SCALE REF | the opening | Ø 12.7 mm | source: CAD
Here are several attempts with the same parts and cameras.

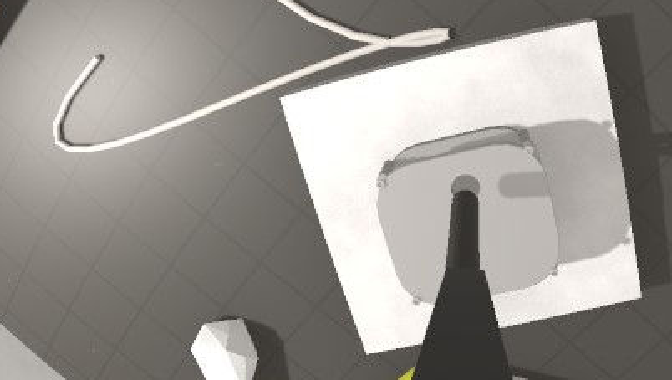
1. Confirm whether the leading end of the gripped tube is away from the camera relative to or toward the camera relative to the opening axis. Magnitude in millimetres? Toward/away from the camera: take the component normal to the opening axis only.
0 mm
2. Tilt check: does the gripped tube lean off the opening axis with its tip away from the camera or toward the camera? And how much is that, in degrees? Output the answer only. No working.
0.0°
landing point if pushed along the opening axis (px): (465, 188)

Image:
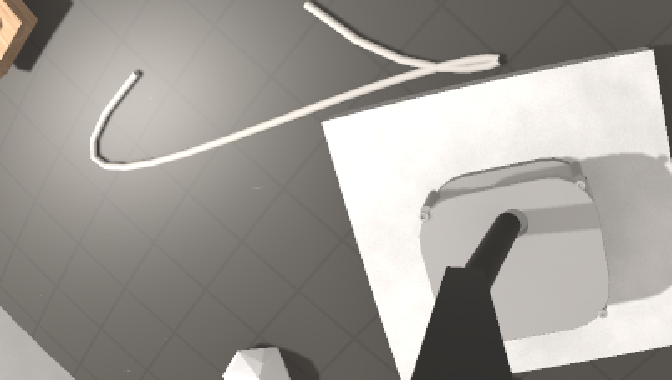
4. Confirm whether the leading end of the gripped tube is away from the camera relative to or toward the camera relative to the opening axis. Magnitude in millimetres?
away, 1 mm
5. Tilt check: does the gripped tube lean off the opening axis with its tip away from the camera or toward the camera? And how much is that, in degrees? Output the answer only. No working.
away, 3.1°
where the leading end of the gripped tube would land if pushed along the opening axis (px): (507, 224)
